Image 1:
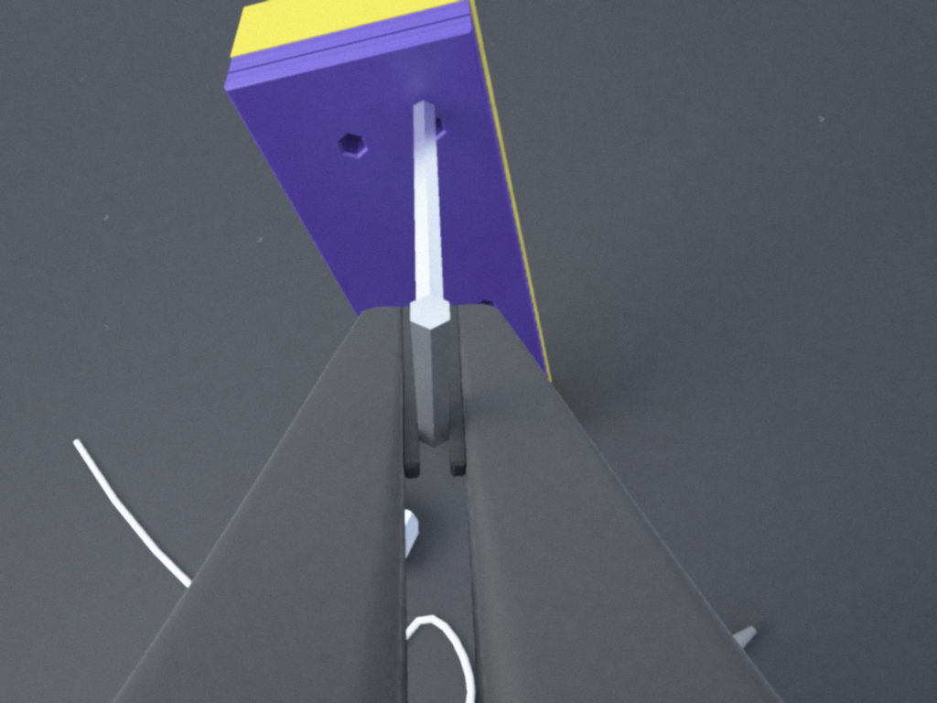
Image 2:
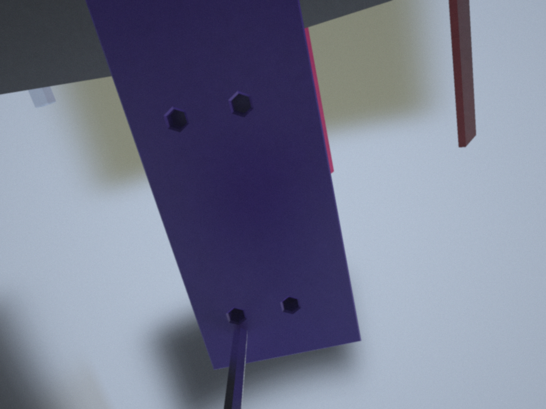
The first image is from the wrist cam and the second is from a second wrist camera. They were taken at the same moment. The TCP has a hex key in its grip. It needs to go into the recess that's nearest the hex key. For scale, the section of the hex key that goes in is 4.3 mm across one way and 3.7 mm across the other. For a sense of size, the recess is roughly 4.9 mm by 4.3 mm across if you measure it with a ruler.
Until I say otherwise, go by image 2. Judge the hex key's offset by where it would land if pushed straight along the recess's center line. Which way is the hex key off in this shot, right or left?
It's off to the right.
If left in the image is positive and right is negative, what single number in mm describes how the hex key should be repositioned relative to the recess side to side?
+2 mm
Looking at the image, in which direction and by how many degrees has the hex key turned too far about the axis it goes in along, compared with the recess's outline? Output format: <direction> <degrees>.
clockwise 14
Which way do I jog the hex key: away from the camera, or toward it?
toward
